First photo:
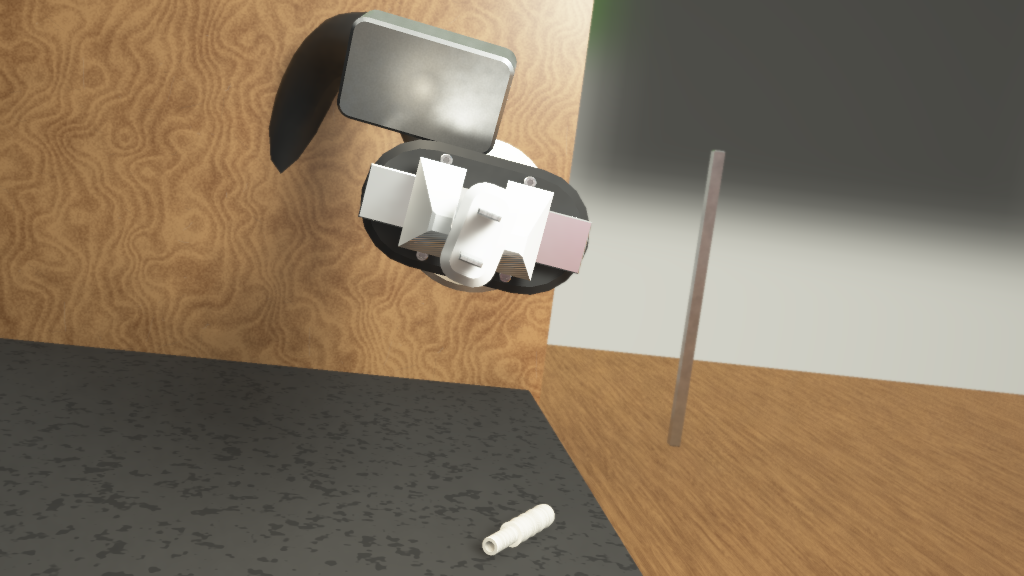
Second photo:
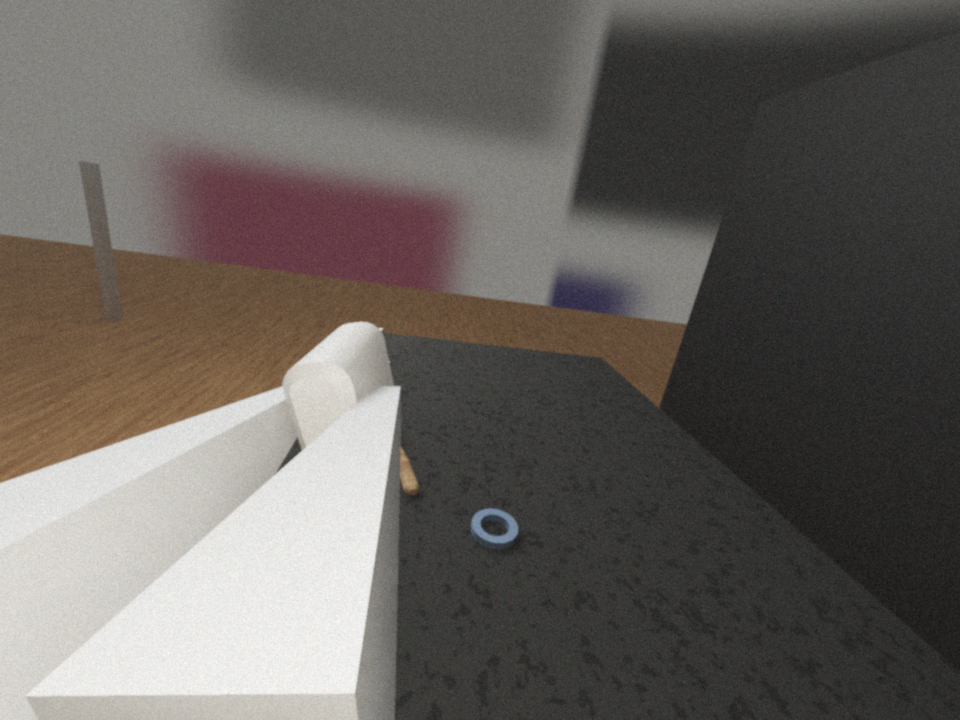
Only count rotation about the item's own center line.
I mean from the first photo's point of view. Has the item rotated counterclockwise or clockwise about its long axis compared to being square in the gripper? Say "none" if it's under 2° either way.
Clockwise

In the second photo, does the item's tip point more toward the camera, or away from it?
Away

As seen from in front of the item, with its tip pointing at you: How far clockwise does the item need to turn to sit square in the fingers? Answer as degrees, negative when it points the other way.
-7
